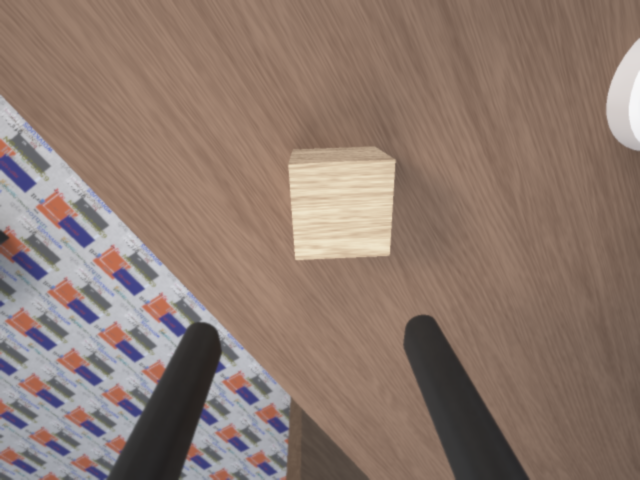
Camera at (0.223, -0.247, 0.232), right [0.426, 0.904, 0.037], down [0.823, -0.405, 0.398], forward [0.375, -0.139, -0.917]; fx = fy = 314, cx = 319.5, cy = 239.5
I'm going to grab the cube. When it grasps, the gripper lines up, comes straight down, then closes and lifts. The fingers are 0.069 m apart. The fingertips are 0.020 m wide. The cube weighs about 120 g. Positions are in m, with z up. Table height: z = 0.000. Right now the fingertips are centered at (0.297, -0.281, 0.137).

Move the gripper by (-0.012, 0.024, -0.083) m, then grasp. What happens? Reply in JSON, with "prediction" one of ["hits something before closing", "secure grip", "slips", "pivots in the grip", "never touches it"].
{"prediction": "secure grip"}
